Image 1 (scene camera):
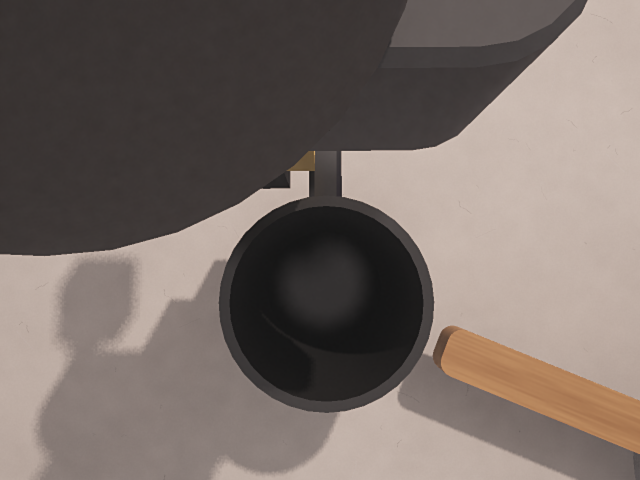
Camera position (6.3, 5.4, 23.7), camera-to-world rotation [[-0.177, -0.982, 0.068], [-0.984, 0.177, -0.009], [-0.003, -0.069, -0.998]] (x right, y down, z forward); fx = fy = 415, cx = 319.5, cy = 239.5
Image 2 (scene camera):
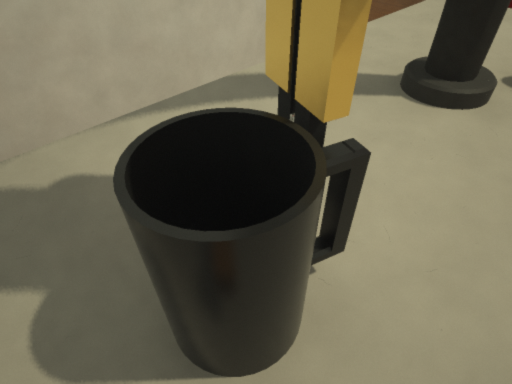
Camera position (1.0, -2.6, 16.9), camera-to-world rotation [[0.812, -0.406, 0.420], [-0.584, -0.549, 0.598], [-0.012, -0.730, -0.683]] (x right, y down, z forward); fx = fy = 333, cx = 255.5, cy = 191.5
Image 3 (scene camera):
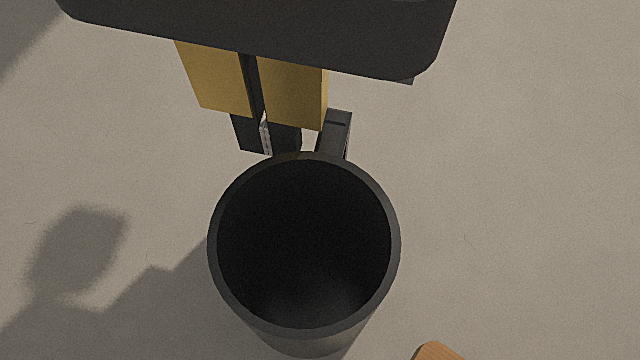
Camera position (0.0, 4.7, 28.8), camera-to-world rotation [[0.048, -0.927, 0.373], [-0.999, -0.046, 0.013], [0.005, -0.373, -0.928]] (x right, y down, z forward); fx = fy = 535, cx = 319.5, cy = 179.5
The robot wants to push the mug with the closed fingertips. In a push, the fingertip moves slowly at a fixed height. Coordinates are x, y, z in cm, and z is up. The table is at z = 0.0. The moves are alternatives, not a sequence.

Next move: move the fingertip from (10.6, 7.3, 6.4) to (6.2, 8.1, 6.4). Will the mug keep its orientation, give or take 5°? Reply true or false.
false

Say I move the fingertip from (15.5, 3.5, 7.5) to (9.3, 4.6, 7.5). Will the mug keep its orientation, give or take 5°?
Yes
